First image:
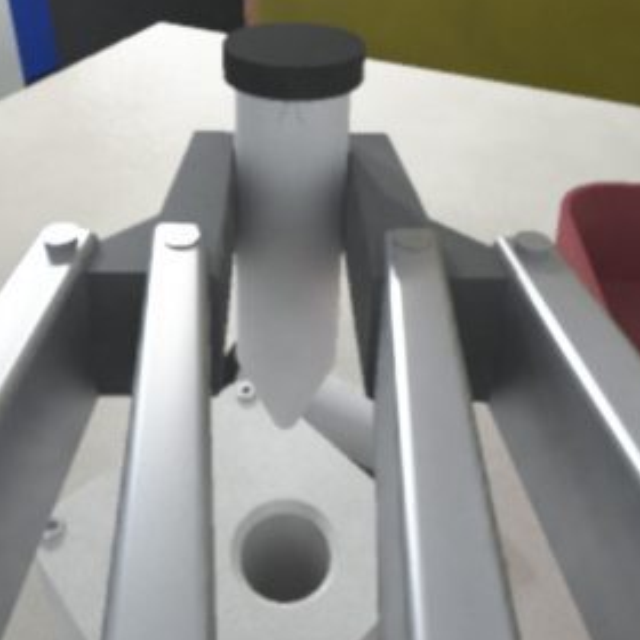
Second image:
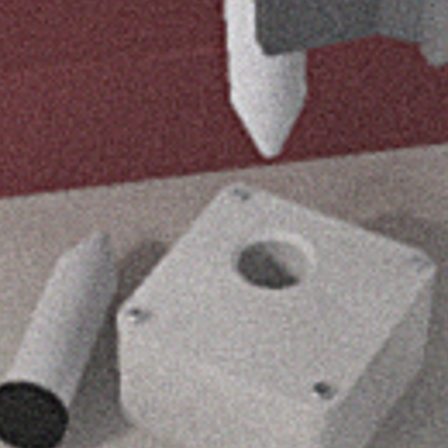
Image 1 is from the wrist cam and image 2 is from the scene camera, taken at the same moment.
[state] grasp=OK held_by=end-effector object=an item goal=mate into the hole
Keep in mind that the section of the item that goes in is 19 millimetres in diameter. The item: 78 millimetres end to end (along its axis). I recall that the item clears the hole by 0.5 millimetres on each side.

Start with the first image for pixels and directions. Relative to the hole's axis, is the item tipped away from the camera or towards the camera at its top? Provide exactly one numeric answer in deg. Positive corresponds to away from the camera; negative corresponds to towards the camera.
+3

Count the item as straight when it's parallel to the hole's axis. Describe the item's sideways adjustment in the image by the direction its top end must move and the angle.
Left, 3°

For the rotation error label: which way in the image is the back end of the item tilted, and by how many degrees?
Right, 3°

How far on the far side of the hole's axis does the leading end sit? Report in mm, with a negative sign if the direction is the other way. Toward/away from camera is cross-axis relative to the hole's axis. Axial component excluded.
+1.7

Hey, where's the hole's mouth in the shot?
(285, 549)

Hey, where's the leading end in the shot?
(284, 420)

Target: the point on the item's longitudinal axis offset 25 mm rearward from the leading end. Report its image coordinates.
(287, 316)

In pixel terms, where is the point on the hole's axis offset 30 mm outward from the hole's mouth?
(280, 451)

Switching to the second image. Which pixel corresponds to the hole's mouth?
(273, 258)

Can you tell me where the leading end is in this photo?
(270, 150)

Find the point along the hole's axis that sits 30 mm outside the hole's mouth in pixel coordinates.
(277, 172)

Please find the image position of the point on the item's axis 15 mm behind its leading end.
(268, 102)

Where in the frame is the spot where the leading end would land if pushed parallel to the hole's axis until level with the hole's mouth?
(266, 257)

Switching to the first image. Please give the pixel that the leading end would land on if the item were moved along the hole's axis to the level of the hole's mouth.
(290, 541)
